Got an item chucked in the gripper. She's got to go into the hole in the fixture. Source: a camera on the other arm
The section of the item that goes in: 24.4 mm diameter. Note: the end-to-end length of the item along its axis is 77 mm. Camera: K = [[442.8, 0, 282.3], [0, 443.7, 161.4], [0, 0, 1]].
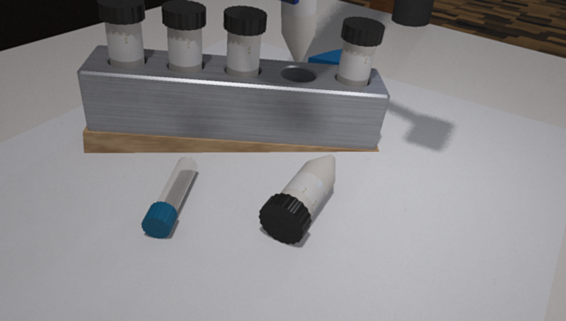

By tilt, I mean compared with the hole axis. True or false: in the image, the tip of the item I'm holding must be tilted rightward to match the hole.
False
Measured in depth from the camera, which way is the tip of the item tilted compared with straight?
Away from the camera
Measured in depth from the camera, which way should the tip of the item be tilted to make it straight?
Toward the camera
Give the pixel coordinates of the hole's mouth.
[298, 73]
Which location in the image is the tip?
[297, 60]
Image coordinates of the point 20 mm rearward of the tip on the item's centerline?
[298, 34]
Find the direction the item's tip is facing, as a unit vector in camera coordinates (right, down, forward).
[0.01, 0.77, 0.64]
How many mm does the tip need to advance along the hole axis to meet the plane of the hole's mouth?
11.7 mm
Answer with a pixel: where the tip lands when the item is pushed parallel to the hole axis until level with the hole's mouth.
[296, 74]
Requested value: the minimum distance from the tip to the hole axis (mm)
2.4
